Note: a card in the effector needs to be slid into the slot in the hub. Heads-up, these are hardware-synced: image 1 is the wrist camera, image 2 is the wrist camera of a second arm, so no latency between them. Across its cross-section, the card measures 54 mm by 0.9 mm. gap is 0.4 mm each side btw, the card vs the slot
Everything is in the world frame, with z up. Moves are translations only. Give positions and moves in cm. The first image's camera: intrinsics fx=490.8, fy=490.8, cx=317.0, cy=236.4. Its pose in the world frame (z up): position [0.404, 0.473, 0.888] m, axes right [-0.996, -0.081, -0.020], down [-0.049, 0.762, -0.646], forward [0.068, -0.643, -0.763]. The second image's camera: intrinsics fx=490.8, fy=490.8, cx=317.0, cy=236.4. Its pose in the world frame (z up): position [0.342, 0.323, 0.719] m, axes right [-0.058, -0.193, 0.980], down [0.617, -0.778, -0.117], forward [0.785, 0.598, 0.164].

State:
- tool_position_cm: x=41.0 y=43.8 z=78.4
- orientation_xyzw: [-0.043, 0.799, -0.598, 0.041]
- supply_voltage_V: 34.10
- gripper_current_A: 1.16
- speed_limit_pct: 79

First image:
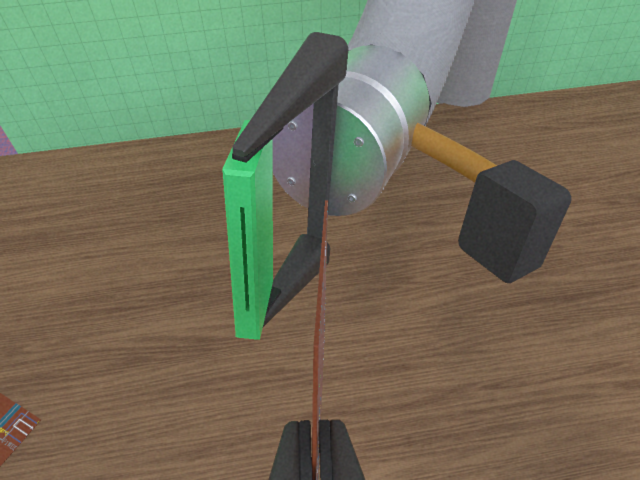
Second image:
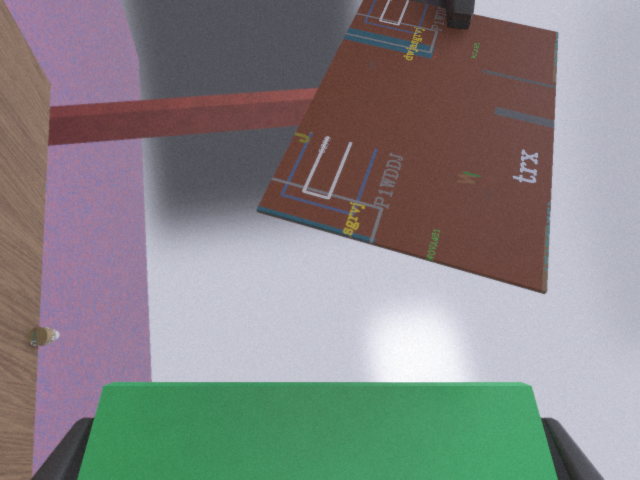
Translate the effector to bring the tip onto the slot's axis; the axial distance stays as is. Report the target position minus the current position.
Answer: x=3.2 y=0.2 z=-1.0

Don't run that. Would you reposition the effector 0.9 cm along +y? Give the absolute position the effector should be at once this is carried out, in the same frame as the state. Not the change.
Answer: x=41.0 y=44.7 z=78.4
